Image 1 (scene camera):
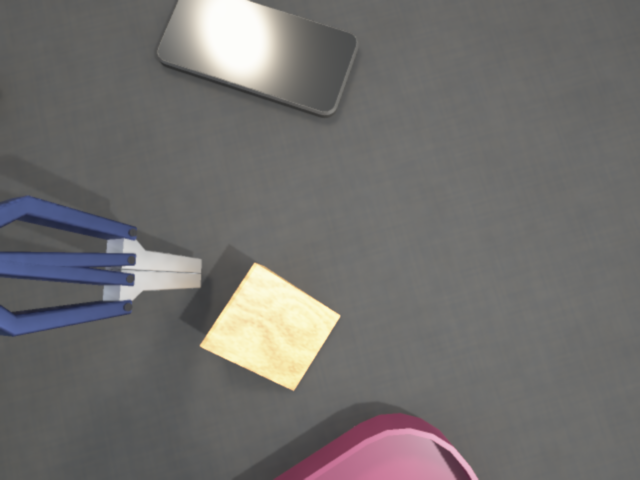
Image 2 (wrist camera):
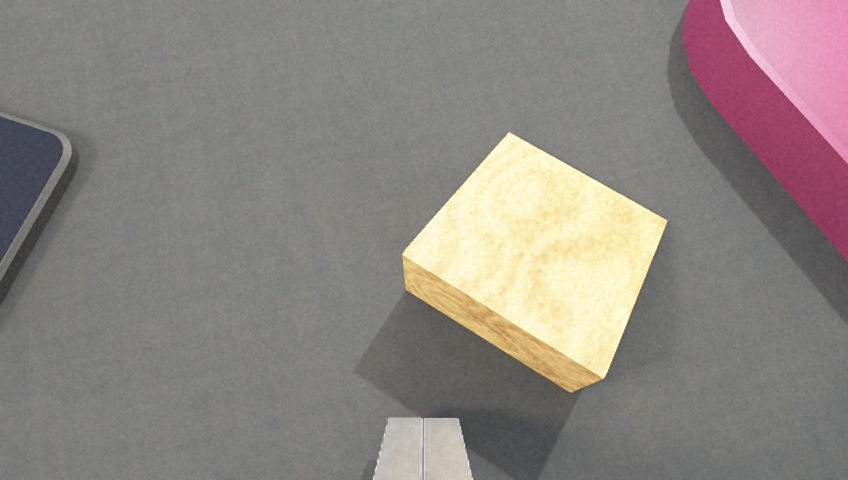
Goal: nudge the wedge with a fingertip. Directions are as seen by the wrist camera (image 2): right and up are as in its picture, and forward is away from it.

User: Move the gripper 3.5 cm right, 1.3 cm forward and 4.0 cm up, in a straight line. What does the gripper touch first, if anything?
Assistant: The wedge

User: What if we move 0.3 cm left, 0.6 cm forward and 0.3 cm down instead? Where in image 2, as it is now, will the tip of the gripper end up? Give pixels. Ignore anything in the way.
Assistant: (412, 445)

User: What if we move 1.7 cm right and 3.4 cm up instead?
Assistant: (483, 317)

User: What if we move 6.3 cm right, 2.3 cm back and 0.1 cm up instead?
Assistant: (686, 469)
